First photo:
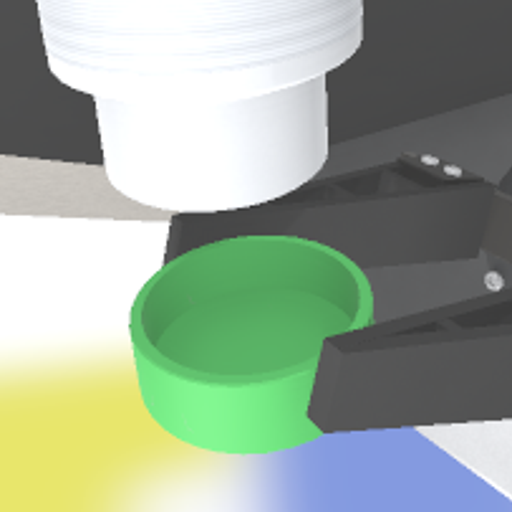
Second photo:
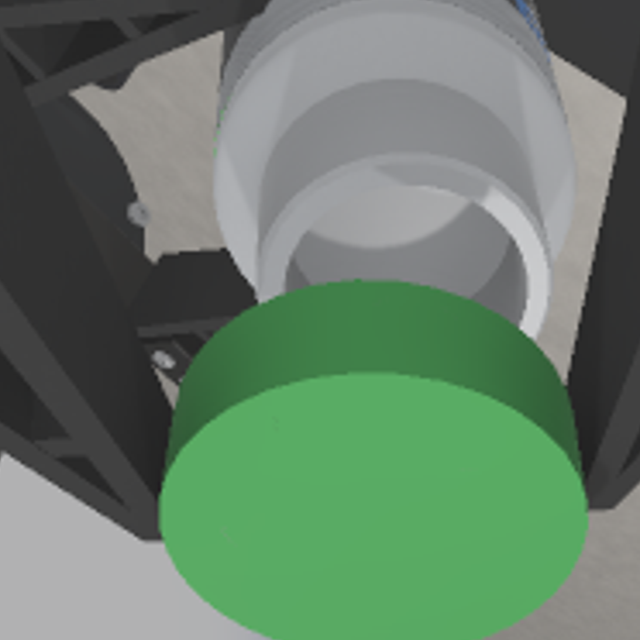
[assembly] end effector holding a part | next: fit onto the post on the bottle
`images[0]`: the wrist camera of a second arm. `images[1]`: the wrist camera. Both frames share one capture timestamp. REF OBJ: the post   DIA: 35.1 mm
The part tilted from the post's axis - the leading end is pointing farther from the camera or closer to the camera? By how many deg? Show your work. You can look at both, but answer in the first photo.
Leading end at (250, 298)
10 mm back along its center line: (255, 348)
If it were straight, that would be at (254, 346)
The difference has a component of 1.5 px closer to the camera
At about 4.05 px/mm, that's 1.5 / 4.05 = 0.4 mm
Its tail end leans asin(0.4 / 10) = 2° that way, so its leading end points farther from the camera
Answer: Farther, 2 degrees

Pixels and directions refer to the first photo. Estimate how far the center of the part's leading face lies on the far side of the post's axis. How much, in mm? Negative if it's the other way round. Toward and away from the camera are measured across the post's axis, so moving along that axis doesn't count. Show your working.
The first photo: leading end at (250, 298), post at (217, 156)
The second photo: leading end at (377, 448), post at (407, 300)
Let g be the gap along the axis, d the offset away from the first photo's camera, and s the offset to the right in the first photo
s ≈ 3.2 mm
In the first photo it looks 24.0 mm out along the axis: 0.9 g - 0.44 d + 0.01 s = 24.0
In the second photo it looks -4.6 mm across the axis (right is positive): 0.87 d - 0.48 s = -4.6
Solving: g = 24.9 mm, d = -3.5 mm
Answer: -3.5
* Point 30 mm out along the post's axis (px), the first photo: (232, 311)
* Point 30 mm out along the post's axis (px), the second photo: (425, 487)
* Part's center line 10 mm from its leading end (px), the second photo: (377, 521)
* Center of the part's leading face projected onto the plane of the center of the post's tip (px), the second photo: (367, 296)
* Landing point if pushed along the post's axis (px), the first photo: (238, 164)

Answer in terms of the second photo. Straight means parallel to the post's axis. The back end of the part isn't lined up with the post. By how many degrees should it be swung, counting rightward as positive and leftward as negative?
+2°

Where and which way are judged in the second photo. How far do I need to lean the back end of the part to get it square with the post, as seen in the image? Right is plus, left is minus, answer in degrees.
2°
